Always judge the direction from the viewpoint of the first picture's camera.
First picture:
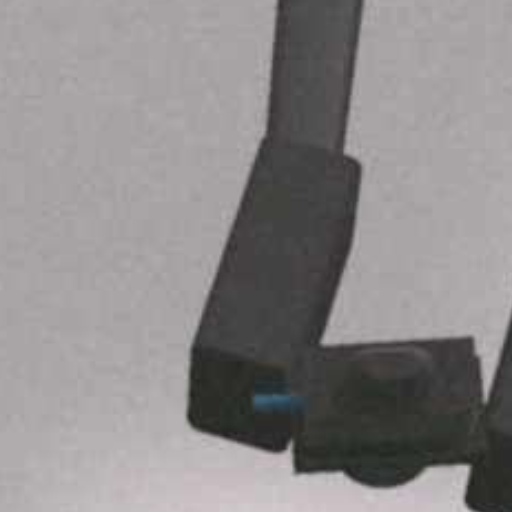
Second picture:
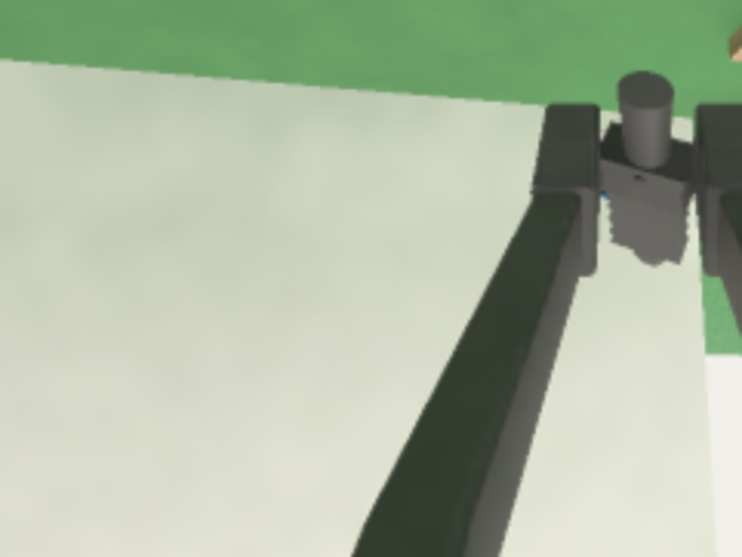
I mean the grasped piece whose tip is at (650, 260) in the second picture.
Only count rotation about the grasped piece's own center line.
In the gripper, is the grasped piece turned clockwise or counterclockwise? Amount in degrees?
counterclockwise, 20°
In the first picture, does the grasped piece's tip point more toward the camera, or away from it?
toward
